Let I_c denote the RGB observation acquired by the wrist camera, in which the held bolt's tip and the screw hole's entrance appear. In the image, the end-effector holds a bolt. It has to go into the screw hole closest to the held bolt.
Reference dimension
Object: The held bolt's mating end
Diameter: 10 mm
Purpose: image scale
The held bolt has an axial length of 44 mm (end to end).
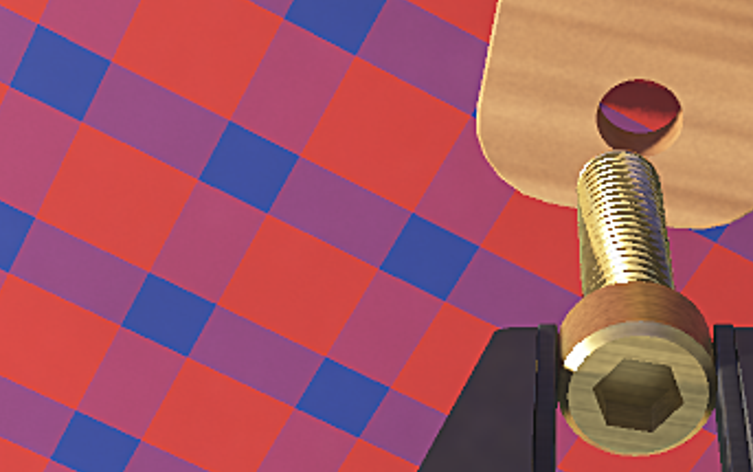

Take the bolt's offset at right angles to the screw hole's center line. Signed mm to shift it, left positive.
-2.3 mm
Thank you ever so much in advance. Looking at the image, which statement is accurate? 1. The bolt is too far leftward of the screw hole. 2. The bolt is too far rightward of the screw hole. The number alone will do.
1
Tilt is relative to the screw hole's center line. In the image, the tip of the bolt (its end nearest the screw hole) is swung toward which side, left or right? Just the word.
left
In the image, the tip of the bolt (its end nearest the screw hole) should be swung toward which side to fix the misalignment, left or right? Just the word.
right
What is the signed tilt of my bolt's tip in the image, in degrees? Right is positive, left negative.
-4°
